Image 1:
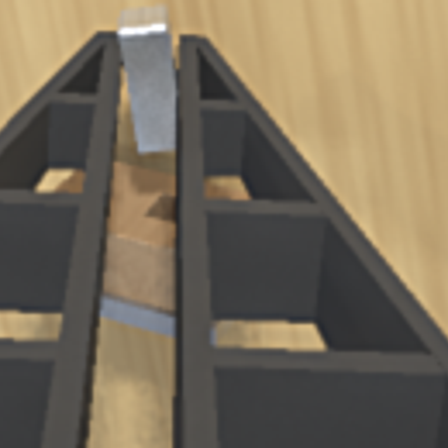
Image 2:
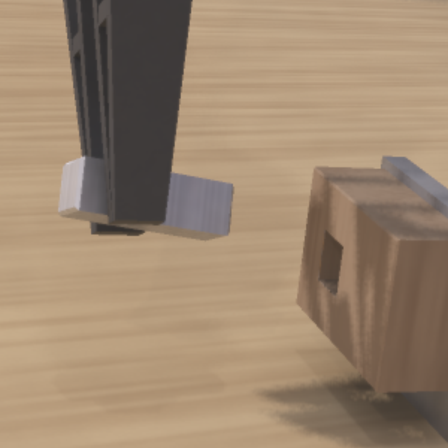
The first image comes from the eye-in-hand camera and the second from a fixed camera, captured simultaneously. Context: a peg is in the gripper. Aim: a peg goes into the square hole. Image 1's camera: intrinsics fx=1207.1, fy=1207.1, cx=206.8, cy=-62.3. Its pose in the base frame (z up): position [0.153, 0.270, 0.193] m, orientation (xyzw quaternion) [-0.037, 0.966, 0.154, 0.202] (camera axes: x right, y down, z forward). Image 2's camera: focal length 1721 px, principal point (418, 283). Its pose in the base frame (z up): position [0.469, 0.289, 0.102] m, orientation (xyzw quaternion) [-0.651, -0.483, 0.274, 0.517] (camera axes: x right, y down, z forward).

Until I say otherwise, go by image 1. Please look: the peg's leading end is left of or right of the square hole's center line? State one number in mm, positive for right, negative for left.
-2
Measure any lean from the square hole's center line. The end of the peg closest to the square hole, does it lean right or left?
It leans right.
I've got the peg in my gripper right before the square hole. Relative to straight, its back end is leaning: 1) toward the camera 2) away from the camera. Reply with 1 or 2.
1
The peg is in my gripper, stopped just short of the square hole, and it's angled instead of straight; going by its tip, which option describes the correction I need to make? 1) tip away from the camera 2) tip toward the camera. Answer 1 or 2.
2
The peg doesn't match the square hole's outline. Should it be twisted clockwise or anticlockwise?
clockwise
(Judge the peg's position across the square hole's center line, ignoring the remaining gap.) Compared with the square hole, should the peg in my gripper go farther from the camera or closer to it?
It should go farther from the camera.
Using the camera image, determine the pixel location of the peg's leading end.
(162, 139)
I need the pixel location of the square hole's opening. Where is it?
(173, 209)
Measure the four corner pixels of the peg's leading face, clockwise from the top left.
(143, 130), (181, 125), (182, 148), (142, 153)
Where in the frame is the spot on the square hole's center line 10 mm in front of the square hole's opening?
(173, 159)
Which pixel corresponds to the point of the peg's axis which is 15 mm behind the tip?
(150, 64)
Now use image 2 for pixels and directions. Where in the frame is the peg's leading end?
(221, 213)
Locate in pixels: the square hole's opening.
(330, 263)
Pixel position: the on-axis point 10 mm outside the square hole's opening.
(269, 263)
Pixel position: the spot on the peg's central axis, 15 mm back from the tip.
(128, 196)
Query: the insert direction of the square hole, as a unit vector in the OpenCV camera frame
[0.91, 0.00, 0.41]
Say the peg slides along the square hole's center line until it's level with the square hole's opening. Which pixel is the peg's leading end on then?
(333, 215)
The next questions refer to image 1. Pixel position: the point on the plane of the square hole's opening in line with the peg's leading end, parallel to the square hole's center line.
(162, 230)
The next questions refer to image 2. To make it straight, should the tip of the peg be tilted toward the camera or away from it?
The tip should be tilted 6.6° toward the camera.
